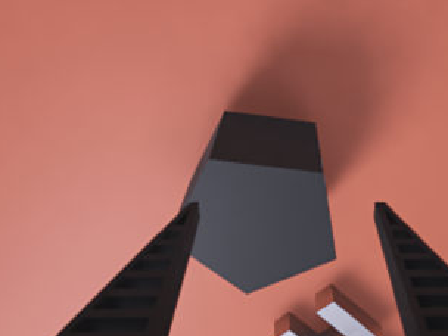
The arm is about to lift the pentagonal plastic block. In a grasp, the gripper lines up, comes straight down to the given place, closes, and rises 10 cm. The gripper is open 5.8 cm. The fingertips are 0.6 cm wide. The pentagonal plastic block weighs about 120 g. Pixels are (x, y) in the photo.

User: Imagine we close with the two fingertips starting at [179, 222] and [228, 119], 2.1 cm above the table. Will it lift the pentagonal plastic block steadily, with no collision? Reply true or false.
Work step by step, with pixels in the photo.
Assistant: Way in: clear.
The fingers overlap it by 1.9 cm from their tips.
Width at the pads: 4.6 cm
Once gripped, the pads press on it about 20° from head-on.
Weight: about 120 g
Center of mass: [259, 196], 2.9 cm horizontally from the middle of where it's gripped
The pads can hold that.
Answer: true
